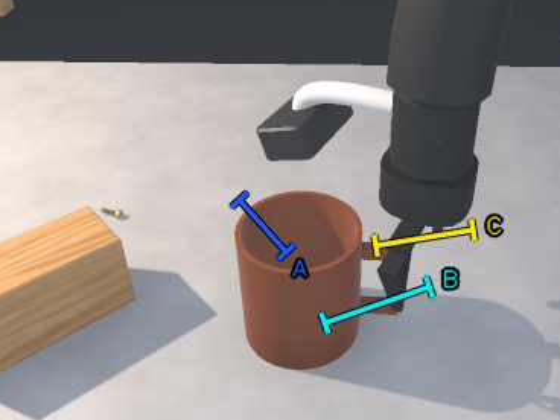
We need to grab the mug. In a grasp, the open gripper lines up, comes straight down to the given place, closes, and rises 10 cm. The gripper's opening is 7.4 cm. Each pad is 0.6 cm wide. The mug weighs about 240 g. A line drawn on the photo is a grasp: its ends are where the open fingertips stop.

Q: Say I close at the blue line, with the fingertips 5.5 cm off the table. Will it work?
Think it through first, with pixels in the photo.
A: Open fingertips: [239, 199] and [286, 252]
Way in: clear.
The fingers overlap it by 3.6 cm from their tips.
Width at the pads: 0.3 cm
Once gripped, the pads press on it head-on.
Weight: about 240 g
Center of mass: [309, 286], 4.4 cm horizontally from the middle of where it's gripped
The pads can hold that.
Answer: Yes.
